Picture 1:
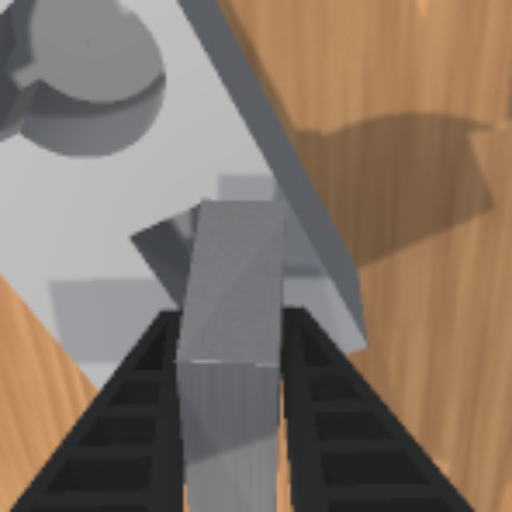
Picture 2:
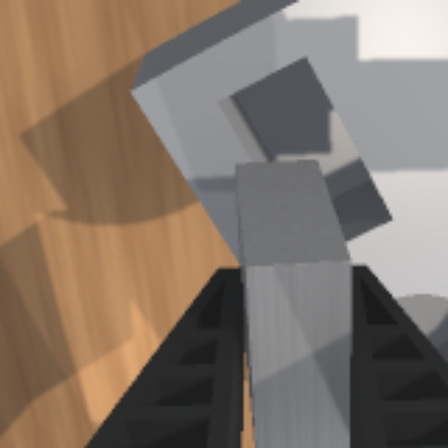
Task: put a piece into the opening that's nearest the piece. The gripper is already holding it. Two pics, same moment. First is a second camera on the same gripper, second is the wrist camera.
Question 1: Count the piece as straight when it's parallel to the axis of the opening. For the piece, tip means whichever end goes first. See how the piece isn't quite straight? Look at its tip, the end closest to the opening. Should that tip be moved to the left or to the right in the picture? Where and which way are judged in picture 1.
Left

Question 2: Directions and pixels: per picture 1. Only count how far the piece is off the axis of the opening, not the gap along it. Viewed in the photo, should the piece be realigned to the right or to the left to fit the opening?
Left

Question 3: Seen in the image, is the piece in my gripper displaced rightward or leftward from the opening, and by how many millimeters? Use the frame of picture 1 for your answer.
Rightward, 6 mm

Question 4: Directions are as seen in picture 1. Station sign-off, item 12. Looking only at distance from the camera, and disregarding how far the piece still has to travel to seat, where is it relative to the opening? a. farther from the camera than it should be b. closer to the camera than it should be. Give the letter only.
b

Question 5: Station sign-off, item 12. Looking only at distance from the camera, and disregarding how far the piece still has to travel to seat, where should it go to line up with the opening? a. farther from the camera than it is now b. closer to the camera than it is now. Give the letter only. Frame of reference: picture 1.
a

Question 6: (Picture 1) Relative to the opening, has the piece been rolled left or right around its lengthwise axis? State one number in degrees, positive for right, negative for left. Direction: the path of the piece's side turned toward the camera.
26

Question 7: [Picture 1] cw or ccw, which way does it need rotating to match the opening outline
ccw
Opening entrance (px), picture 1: (214, 288)
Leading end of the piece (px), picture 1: (244, 277)
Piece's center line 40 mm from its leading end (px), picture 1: (232, 415)
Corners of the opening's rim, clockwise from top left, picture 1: (128, 236), (210, 199), (294, 335), (218, 365)
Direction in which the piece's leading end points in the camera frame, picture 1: [0.06, -0.68, 0.73]
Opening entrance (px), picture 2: (308, 162)
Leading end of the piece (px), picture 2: (278, 247)
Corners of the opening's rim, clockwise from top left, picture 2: (217, 102), (305, 56), (393, 219), (310, 259)
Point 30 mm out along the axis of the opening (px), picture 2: (318, 221)
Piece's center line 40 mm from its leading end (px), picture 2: (297, 347)
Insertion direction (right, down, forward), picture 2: [-0.04, -0.52, 0.85]
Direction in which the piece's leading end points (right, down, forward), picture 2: [-0.09, -0.50, 0.86]
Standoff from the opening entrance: 14 mm
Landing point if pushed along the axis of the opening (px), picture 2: (276, 219)
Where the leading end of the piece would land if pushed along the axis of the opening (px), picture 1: (245, 239)

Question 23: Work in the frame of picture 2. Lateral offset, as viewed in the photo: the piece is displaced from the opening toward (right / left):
Left

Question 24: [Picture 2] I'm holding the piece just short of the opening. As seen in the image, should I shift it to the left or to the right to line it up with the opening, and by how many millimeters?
To the right, 8 mm
